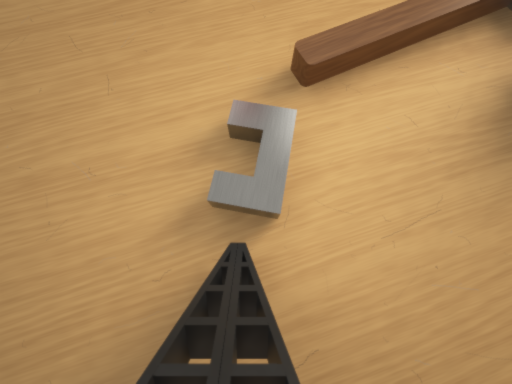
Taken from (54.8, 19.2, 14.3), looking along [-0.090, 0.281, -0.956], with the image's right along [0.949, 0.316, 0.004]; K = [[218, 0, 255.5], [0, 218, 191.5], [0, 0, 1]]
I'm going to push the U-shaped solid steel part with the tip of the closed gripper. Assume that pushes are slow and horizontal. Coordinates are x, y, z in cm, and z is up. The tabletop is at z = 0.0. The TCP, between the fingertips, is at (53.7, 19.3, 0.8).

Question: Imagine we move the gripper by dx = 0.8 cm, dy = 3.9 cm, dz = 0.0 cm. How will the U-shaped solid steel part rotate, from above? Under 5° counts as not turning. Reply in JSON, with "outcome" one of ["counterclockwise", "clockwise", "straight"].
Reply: {"outcome": "counterclockwise"}

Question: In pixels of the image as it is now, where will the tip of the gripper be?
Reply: (269, 196)

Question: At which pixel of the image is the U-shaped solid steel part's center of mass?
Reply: (259, 158)

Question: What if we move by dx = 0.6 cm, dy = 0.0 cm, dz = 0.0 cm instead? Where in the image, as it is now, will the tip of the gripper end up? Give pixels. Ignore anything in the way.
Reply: (247, 255)
